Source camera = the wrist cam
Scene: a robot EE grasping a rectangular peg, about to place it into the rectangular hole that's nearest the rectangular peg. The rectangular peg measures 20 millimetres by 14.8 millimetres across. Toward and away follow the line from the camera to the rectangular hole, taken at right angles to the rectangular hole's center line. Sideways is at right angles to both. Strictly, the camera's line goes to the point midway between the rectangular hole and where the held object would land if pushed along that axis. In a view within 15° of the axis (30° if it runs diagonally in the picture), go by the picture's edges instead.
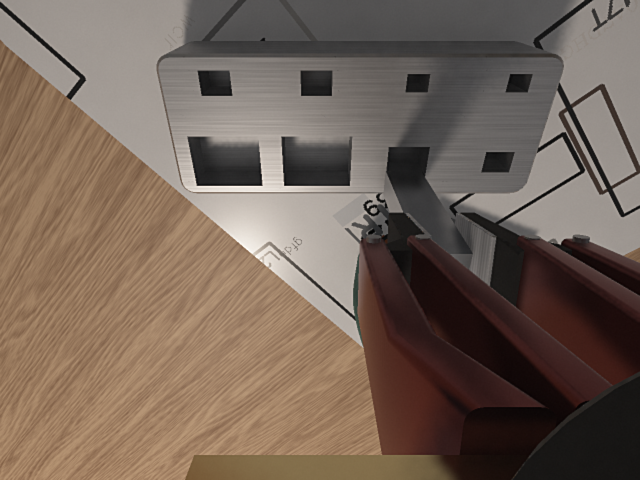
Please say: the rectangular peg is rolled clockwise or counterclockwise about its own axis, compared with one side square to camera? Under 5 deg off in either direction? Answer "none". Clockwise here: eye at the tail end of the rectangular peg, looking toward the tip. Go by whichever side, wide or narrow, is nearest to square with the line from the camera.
Clockwise
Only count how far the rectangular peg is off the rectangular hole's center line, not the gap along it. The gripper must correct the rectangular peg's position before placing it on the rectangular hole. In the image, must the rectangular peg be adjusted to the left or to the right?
To the right
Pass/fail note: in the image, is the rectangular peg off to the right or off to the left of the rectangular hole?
Off to the left
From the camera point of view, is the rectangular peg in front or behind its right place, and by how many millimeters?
Behind, 8.8 mm
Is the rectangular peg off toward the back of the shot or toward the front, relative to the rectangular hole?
Toward the back
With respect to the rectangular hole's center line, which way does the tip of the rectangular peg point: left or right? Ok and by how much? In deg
Left, 2 deg
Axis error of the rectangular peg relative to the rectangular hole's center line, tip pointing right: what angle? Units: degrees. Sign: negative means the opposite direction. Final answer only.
-2
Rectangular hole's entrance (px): [407, 162]
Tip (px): [401, 182]
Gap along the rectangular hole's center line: 3.3 mm
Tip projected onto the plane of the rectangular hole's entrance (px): [400, 180]
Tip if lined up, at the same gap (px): [408, 164]
